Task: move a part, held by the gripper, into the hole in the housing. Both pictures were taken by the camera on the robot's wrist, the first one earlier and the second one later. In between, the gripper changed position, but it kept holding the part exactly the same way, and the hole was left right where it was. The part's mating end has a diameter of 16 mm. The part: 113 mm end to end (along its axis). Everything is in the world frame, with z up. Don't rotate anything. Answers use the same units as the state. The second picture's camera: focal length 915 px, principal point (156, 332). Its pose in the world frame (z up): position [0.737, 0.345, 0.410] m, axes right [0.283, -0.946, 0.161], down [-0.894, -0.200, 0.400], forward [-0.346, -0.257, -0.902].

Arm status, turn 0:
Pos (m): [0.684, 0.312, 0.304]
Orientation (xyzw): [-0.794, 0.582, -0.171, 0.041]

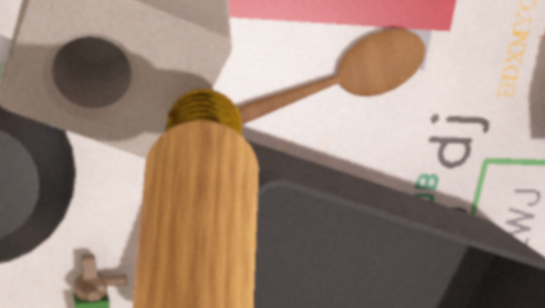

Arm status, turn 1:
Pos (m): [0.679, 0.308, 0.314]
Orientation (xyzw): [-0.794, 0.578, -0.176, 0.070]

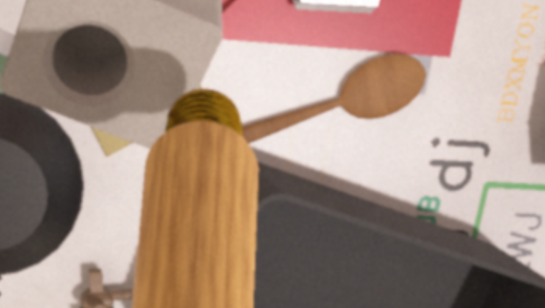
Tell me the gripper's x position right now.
0.679 m
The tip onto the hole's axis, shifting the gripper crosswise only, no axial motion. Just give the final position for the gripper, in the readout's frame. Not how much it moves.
[0.675, 0.333, 0.310]
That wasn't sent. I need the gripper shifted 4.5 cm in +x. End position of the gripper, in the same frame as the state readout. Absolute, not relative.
[0.724, 0.308, 0.314]
